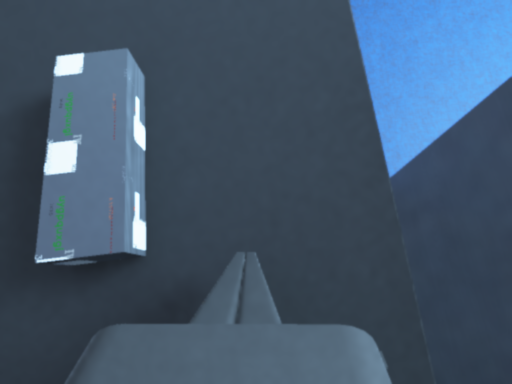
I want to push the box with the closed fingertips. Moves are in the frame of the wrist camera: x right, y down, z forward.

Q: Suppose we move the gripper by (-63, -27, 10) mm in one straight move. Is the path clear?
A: No.
